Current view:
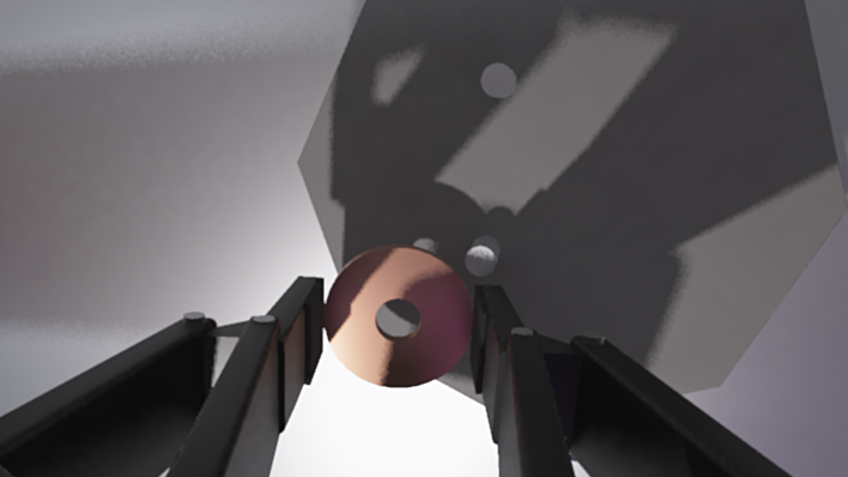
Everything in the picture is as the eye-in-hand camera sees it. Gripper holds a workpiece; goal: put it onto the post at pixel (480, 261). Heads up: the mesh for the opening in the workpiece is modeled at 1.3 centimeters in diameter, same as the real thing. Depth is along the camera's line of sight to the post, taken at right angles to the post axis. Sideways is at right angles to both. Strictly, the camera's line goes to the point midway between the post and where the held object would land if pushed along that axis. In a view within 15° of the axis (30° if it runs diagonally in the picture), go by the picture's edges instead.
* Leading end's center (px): (398, 315)
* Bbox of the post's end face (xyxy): [465, 246, 495, 276]
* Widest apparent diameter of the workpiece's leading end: 146 px
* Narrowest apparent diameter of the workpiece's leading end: 137 px
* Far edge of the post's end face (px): (472, 273)
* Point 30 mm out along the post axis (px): (468, 288)
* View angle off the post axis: 14°

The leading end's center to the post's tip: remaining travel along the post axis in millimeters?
Hard to tell from nearly end-on: about 0 to 13 mm. A look from the side would settle it.
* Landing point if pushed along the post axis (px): (402, 310)

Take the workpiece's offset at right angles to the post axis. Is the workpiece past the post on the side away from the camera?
Yes

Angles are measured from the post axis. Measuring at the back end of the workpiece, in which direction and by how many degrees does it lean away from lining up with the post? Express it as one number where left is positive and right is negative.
-10°

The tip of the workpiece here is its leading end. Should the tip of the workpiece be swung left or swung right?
It should be swung right.
